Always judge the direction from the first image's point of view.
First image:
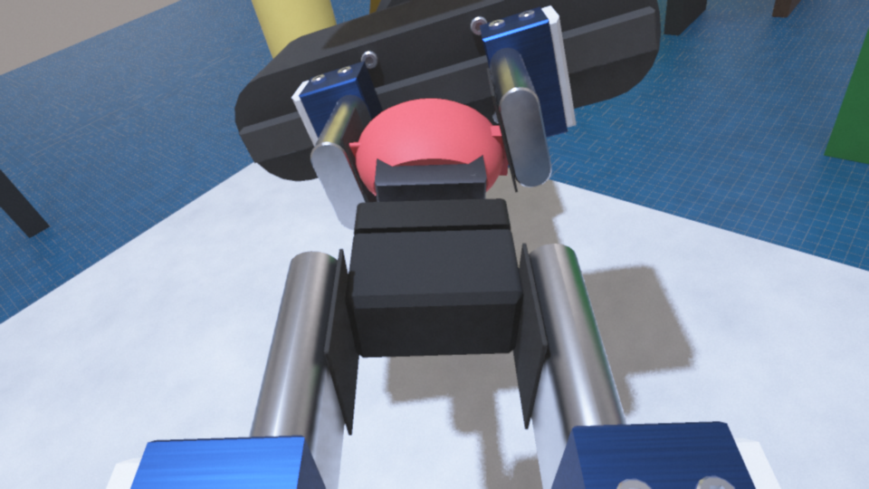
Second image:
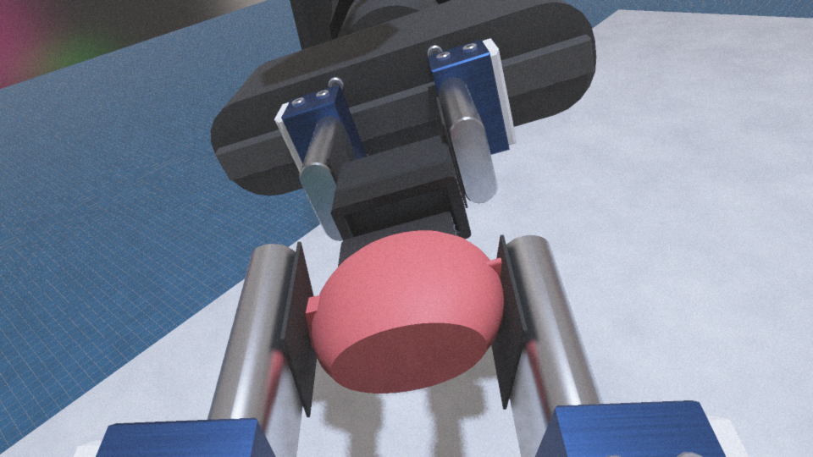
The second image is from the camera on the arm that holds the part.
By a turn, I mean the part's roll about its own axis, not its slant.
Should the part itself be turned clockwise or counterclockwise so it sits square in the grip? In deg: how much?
16° counterclockwise
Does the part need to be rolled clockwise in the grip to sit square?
No
